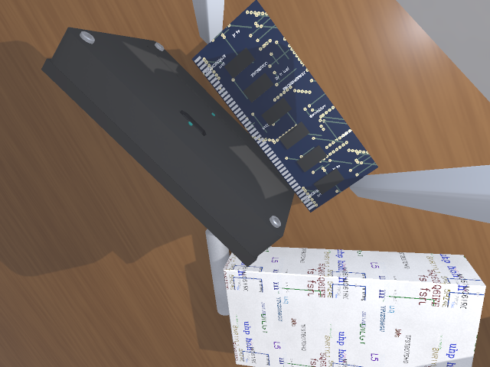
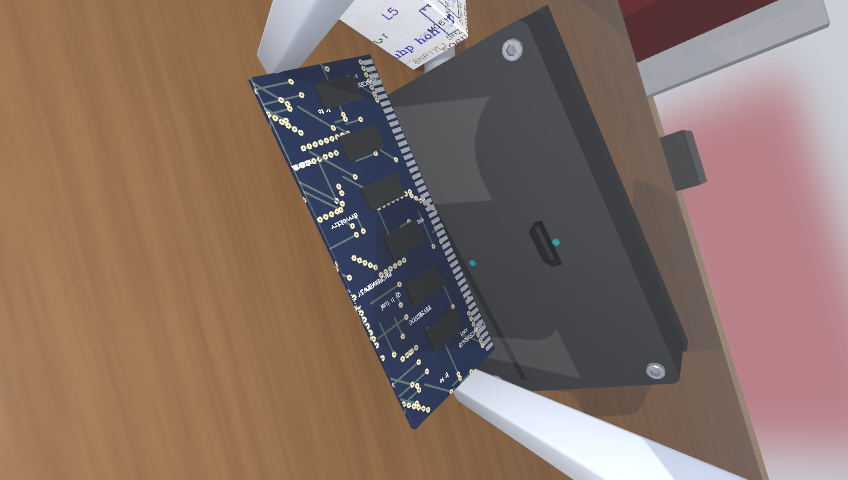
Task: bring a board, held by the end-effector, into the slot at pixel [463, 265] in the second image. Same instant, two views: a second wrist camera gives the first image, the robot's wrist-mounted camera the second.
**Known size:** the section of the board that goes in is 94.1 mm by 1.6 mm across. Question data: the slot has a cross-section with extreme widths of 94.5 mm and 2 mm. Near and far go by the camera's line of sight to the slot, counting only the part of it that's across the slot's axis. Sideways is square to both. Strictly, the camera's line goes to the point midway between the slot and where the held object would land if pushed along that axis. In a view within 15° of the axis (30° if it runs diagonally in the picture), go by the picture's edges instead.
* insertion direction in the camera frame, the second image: [0.46, -0.47, 0.75]
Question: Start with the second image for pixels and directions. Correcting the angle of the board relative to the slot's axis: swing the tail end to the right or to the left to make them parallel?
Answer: right
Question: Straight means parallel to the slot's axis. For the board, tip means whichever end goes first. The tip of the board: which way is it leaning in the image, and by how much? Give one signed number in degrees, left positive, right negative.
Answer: -10°
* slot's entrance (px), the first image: [215, 113]
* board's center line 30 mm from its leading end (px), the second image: [362, 250]
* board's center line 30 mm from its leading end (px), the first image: [303, 98]
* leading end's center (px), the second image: [434, 209]
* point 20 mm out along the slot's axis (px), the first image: [241, 83]
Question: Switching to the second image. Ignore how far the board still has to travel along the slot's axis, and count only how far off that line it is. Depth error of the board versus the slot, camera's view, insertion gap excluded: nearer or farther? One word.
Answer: nearer
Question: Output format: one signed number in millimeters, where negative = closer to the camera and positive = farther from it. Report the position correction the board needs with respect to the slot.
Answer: 14.0
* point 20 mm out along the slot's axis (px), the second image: [435, 300]
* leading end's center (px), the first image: [253, 138]
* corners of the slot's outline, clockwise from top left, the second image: [393, 139], [398, 137], [524, 375], [519, 375]
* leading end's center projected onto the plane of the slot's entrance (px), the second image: [443, 200]
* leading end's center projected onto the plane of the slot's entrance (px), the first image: [244, 147]
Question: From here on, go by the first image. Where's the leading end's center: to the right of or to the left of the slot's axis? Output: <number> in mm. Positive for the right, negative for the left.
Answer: 21.8
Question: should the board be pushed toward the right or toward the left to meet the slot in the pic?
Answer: toward the left
